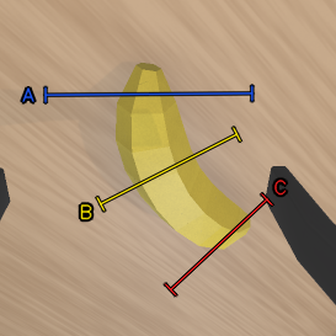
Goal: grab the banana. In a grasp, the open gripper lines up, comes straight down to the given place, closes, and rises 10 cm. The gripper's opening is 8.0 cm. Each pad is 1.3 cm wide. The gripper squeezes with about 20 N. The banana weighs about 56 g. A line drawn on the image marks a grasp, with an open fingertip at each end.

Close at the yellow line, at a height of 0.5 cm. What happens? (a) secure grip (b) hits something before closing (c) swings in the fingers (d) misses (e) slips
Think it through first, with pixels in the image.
Open fingertips: [100, 203] and [236, 134]
Way in: clear.
The fingers overlap it by 2.4 cm from their tips.
Width at the pads: 3.2 cm
Once gripped, the pads press on it head-on.
Weight: about 56 g
Center of mass: [177, 177], 0.4 cm horizontally from the middle of where it's gripped
The pads can hold that.
Answer: a
